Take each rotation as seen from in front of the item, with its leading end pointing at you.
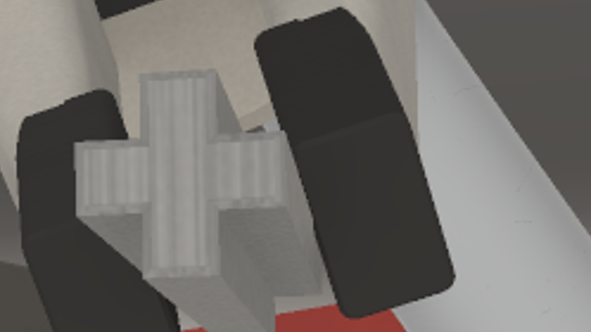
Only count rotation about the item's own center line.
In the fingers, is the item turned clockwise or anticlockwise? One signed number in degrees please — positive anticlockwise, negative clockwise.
-16
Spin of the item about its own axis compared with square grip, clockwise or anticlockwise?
Clockwise
